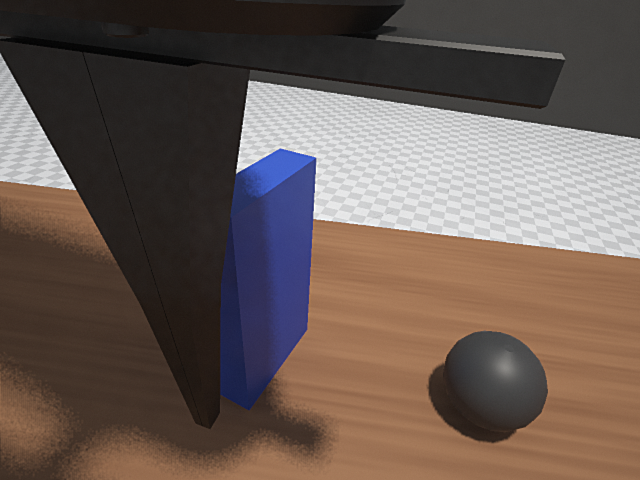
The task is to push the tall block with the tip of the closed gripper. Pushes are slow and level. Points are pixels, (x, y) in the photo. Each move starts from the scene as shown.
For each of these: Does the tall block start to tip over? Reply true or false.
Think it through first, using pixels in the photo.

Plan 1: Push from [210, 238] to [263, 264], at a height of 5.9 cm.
Center of mass: [264, 284]
The push is 5.9 cm up, and the edge of the base is 0.8 cm past the center of mass.
Tipping takes table friction over about 0.1, and most tables have more.
Answer: true

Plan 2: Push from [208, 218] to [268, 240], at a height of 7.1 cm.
Center of mass: [264, 284]
The push is 7.1 cm up, and the edge of the base is 0.8 cm past the center of mass.
Tipping takes table friction over about 0.1, and most tables have more.
Answer: true
